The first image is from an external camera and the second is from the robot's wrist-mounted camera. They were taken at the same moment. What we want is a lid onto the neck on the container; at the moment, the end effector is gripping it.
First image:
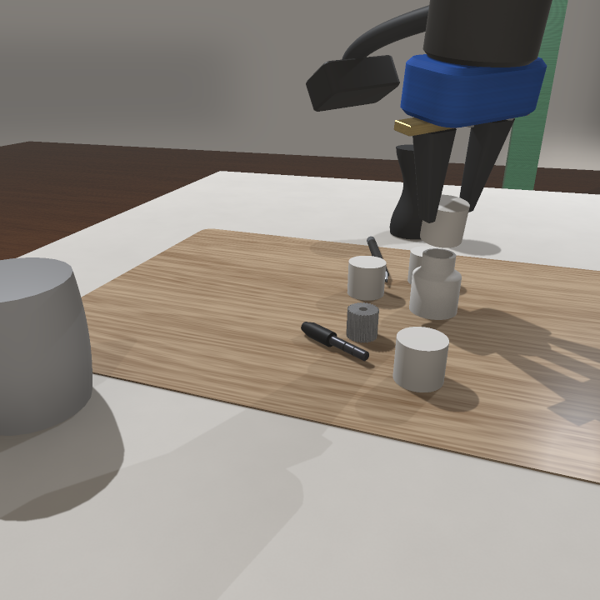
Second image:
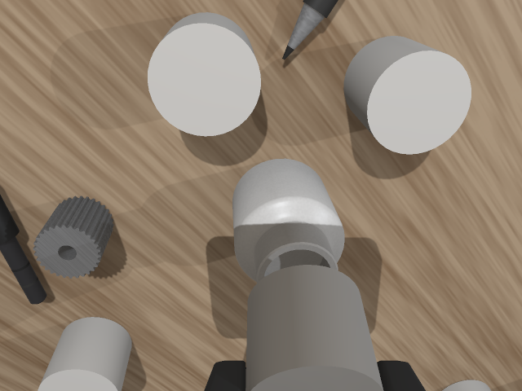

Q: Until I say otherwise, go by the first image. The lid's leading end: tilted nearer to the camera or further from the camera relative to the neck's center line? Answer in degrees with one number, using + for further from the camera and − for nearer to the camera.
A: 9
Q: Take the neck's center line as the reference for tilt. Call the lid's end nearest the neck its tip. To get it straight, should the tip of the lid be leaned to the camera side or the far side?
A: Lean it 9° to the camera side.
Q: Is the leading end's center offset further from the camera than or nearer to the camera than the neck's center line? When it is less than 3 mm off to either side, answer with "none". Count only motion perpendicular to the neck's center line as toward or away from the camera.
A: none
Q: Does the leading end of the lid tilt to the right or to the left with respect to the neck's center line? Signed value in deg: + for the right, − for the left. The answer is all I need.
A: -4
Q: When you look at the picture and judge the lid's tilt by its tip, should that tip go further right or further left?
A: The tip should go further right.
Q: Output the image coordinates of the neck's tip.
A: (439, 253)
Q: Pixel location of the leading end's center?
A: (440, 238)
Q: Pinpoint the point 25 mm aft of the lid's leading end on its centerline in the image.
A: (447, 205)
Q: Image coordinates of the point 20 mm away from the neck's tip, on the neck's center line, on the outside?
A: (442, 226)
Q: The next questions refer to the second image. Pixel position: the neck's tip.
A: (297, 277)
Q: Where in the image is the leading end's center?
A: (303, 303)
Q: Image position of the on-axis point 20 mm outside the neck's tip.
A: (310, 329)
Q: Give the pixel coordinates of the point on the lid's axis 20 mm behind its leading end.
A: (311, 374)
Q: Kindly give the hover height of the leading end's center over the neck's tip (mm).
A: 11.2 mm
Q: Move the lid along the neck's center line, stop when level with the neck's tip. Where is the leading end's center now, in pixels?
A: (297, 276)
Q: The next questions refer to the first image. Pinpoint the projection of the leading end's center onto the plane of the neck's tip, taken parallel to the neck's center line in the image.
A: (439, 253)
